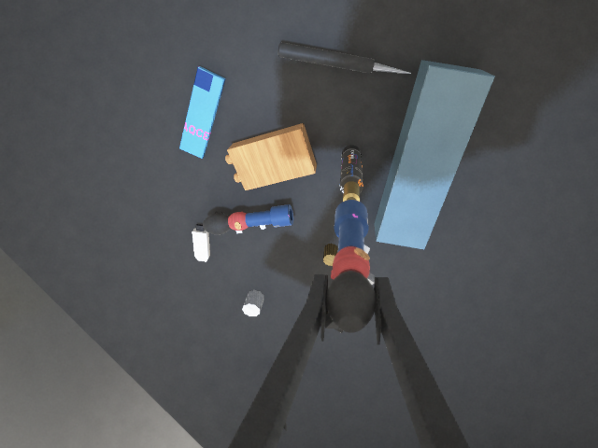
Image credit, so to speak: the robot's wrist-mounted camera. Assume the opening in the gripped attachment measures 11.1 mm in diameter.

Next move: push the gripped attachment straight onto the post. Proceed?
Yes. It's lined up and straight, so push it straight on.
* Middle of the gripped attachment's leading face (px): [351, 213]
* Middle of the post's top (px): [351, 201]
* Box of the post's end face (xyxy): [345, 196, 356, 206]
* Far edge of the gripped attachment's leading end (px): [351, 226]
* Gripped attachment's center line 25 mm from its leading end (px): [351, 236]
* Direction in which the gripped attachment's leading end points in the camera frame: [0.11, -0.54, 0.84]
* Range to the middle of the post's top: 22.0 cm
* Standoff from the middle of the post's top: 14.9 mm
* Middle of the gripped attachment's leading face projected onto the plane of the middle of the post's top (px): [351, 201]
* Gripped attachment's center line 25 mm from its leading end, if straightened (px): [351, 236]
